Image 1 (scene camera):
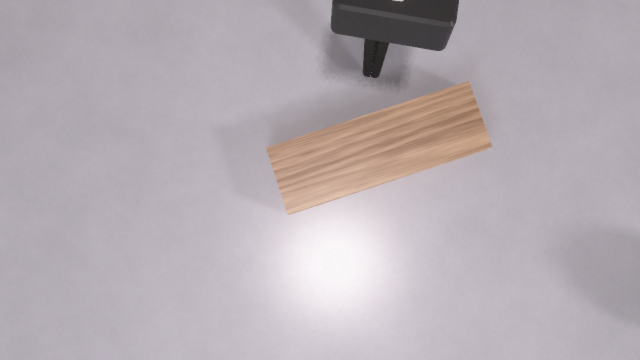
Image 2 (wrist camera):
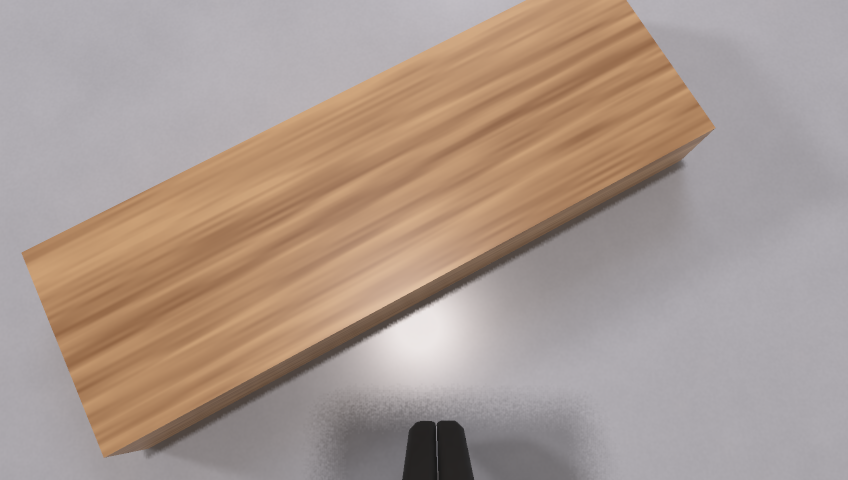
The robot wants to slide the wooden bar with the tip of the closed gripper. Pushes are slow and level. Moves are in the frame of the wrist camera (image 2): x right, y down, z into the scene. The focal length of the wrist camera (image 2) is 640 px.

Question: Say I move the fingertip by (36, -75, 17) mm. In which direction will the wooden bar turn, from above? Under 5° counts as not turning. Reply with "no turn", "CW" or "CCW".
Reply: CCW

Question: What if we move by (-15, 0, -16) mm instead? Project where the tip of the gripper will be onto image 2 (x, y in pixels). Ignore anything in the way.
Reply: (355, 452)
